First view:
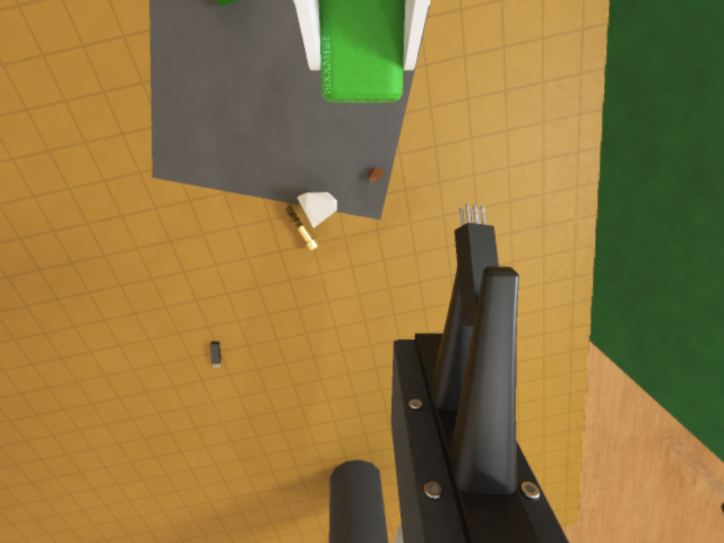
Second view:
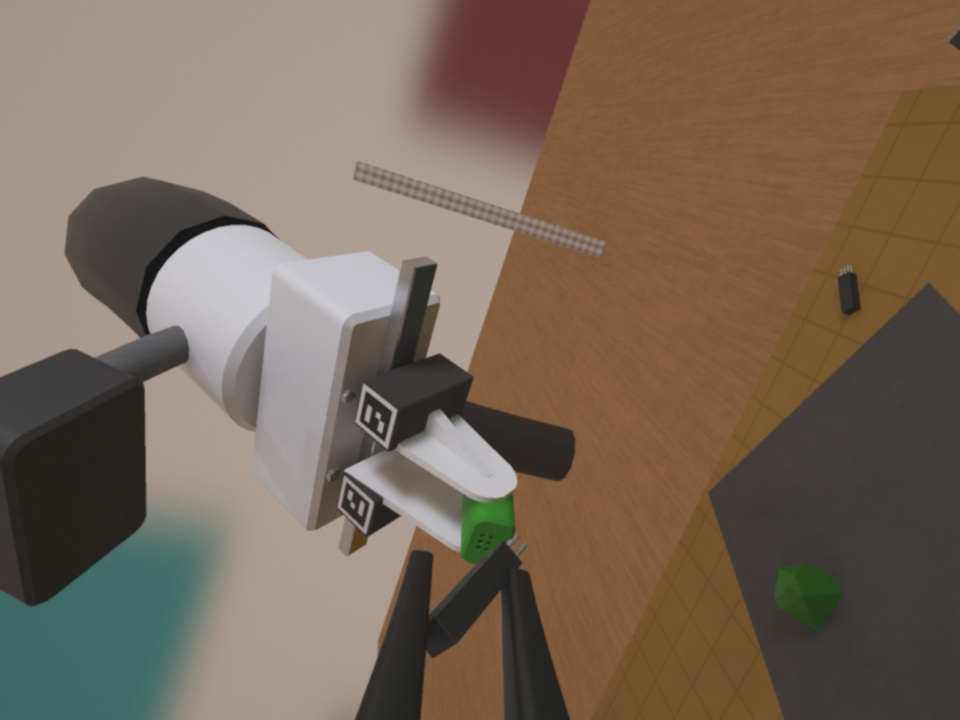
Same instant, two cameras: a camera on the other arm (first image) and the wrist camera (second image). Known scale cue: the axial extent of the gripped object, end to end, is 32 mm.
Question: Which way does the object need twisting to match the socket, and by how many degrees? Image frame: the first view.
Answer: Counterclockwise, 22°

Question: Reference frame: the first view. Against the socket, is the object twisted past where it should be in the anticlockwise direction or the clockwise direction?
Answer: clockwise

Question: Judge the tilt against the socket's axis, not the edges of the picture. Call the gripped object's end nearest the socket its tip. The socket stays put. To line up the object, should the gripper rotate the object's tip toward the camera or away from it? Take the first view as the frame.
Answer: Rotate the tip 32° toward the camera.

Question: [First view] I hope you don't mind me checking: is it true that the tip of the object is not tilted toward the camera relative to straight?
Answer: Yes

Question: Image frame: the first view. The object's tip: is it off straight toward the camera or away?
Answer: Away, by 32°.

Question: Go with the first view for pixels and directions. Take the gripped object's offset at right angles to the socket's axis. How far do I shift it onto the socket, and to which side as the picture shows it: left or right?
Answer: 29.5 mm to the left

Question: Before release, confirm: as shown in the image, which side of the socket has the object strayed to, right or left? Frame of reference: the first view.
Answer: Right

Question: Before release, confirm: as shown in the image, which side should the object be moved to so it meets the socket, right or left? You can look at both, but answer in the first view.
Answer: Left

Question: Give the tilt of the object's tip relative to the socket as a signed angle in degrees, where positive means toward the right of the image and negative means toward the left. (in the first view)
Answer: -6°

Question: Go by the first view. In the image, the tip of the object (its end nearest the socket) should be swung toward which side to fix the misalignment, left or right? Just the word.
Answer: right

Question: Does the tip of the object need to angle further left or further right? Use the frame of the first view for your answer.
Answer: Further right

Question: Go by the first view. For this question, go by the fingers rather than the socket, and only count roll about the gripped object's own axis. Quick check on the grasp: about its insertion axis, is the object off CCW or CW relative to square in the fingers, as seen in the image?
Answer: CW

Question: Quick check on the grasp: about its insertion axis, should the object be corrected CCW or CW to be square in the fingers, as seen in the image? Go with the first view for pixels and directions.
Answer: CCW
